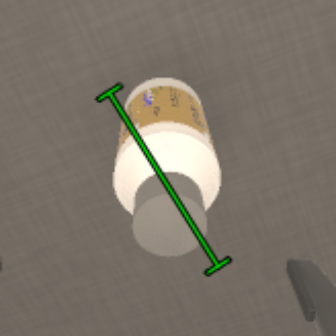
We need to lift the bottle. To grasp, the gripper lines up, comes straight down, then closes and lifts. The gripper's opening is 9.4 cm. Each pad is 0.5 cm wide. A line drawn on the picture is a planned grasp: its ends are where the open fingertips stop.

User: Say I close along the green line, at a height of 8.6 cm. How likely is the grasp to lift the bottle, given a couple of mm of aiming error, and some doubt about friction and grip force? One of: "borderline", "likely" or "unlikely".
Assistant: likely
